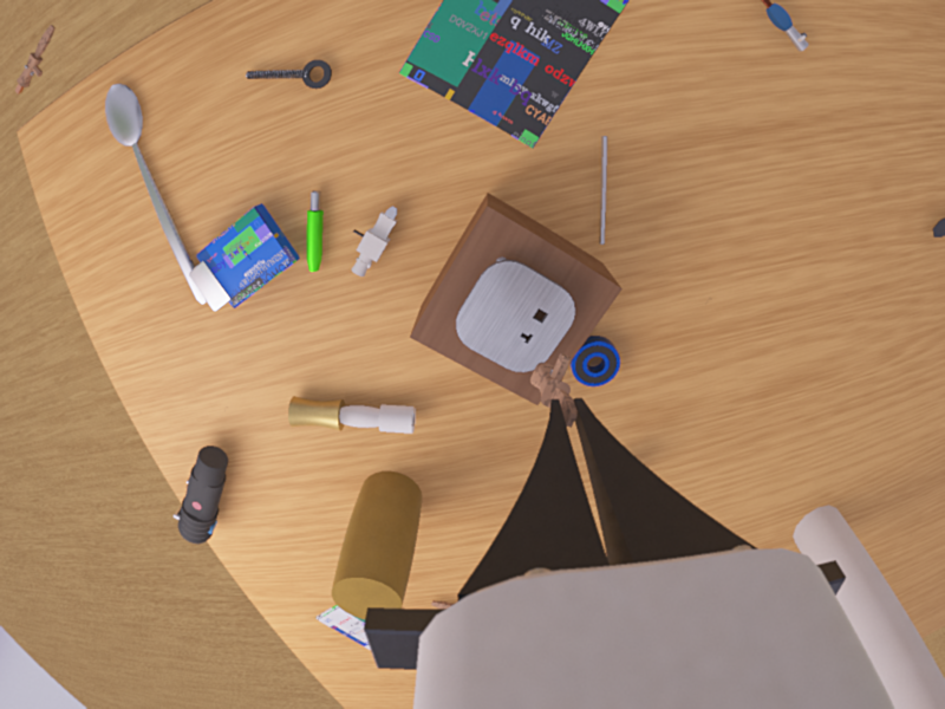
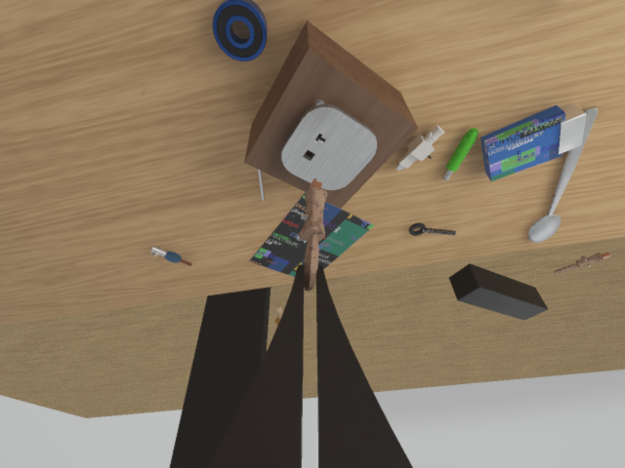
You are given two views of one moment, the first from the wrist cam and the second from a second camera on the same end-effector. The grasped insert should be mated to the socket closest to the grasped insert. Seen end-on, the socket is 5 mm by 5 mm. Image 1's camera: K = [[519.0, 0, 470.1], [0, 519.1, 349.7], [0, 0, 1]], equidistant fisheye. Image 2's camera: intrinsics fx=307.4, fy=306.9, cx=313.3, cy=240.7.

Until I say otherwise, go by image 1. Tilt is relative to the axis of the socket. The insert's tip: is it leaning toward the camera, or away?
away
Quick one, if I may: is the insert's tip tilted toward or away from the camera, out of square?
Away
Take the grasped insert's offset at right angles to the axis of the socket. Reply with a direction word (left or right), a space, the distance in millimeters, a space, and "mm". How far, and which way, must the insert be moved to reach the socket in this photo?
left 4 mm
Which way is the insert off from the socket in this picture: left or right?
right
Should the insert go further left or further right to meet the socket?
left
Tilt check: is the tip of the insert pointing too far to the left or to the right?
left
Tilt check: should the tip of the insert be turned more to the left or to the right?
right
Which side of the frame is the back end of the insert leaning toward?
Right
